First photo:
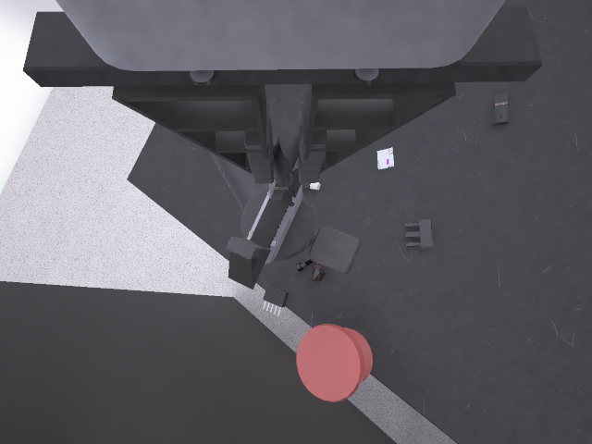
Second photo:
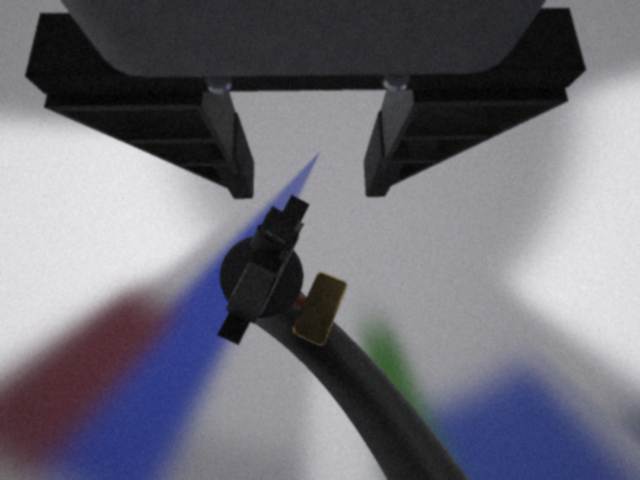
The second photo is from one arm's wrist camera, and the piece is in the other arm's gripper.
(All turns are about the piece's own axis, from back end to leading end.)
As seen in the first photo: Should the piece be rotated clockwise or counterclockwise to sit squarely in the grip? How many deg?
5° clockwise

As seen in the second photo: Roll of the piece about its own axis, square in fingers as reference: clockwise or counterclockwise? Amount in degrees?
5° clockwise

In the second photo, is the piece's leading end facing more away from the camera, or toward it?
Toward
